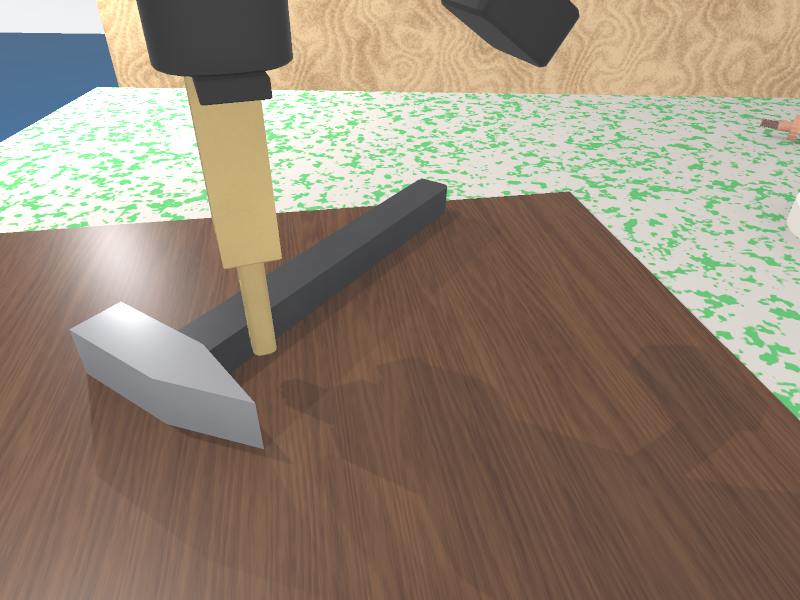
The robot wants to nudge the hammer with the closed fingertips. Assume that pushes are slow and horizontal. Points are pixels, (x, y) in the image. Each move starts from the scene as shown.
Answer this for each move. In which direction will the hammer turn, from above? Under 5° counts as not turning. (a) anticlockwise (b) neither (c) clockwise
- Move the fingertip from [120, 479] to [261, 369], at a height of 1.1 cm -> a
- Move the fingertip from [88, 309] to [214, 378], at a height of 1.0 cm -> a
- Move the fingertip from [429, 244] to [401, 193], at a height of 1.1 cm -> a
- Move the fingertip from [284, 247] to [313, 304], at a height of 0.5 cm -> c
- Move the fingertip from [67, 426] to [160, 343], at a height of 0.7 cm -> c
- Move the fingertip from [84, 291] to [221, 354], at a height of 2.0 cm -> b
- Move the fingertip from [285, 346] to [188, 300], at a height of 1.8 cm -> a
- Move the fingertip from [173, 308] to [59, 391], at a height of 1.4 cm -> a
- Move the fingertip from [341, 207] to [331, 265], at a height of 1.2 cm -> c
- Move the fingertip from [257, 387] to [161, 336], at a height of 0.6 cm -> a
